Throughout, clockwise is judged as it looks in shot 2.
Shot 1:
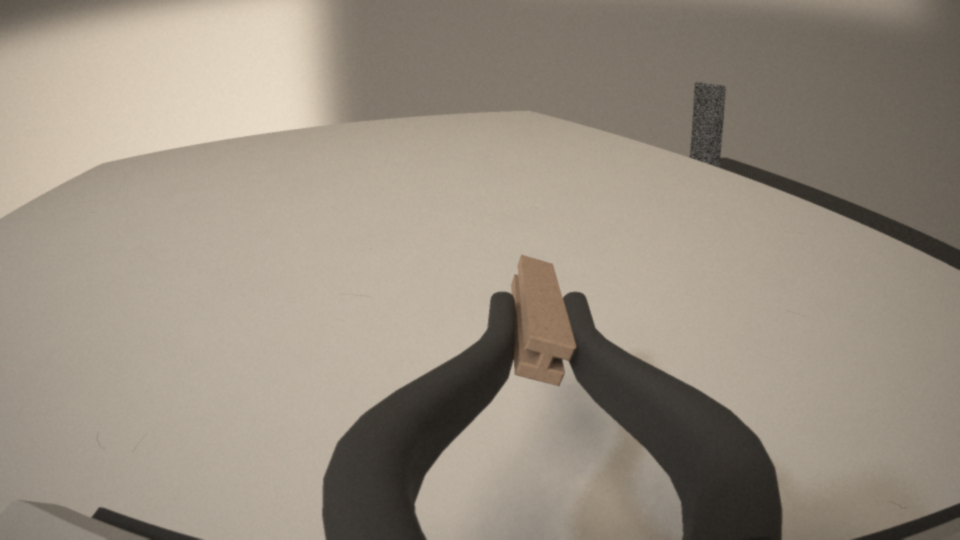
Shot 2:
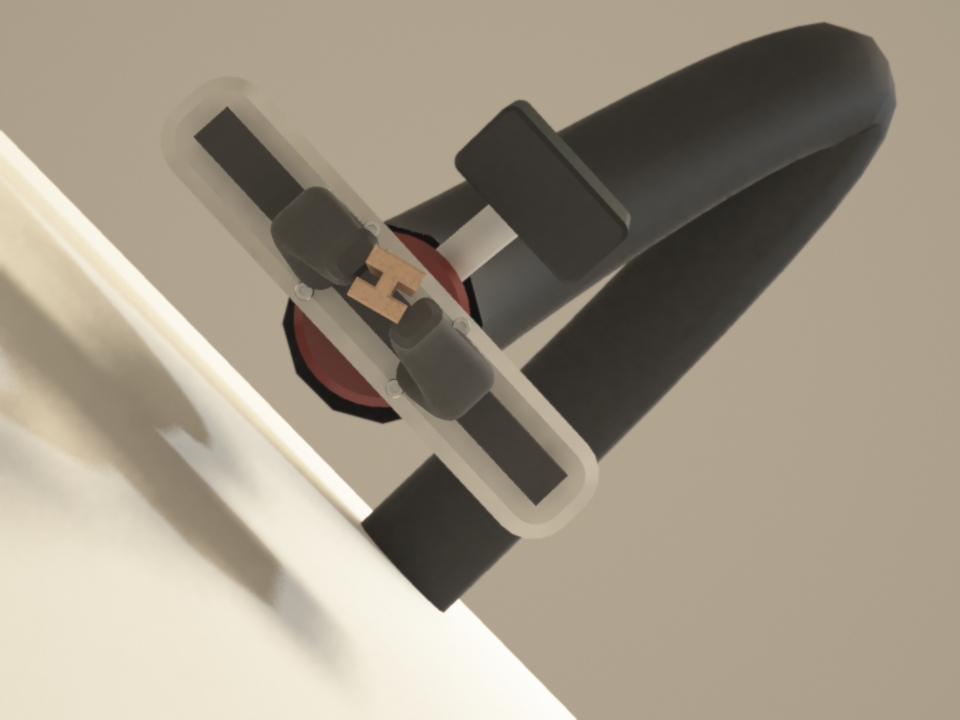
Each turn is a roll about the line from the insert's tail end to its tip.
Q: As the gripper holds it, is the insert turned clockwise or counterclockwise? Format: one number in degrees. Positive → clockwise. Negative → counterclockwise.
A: -17.2
